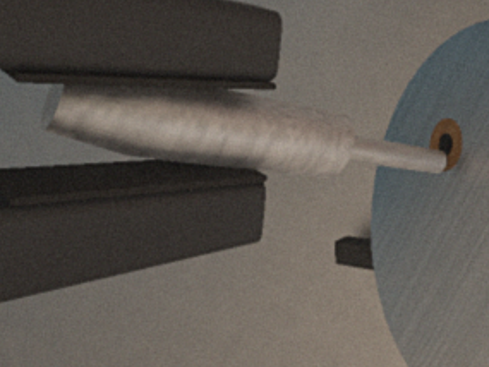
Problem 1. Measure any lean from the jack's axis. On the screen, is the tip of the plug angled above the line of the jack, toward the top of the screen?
No

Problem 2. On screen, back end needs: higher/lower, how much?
Lower, 7°

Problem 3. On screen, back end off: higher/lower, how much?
Higher, 7°

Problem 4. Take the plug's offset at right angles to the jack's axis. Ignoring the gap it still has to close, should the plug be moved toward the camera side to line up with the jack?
No

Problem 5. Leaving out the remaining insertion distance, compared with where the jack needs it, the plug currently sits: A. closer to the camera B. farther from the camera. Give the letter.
A

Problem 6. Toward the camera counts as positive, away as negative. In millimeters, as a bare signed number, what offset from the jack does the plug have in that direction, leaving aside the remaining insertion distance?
1.6

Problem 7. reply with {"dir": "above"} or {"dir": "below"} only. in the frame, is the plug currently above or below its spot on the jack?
{"dir": "below"}

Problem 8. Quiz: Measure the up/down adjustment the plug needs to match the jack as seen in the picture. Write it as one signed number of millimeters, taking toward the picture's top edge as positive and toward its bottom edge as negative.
+3.3 mm

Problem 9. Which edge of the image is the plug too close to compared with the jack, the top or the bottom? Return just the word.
bottom
